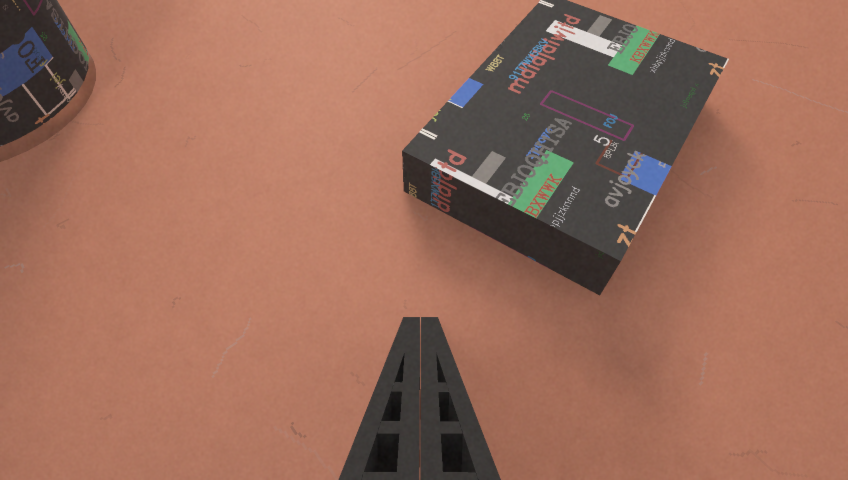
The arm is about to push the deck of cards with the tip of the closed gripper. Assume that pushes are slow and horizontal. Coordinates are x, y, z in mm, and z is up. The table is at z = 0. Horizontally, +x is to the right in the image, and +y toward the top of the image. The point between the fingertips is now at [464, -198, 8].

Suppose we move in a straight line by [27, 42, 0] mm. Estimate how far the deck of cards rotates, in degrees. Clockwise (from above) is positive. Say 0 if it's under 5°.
0

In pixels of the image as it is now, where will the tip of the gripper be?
[521, 188]

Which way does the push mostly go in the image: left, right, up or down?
up

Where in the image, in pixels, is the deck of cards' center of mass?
[569, 123]

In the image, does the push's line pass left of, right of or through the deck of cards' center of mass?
Through it

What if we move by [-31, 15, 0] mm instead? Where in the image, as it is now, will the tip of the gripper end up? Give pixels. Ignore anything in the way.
[290, 276]

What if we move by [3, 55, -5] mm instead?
[430, 163]
